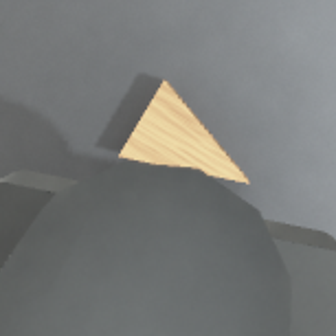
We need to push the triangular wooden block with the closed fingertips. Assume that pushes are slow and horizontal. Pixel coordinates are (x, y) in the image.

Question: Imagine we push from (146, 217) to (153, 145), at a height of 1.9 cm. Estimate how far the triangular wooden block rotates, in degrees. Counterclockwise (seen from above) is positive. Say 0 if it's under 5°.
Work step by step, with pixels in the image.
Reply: In the image, it goes mostly up.
The center of mass is at (178, 138).
The push's line passes left of the center of mass.
Pushing up, left of the center of mass, turns it clockwise.
Answer: -16
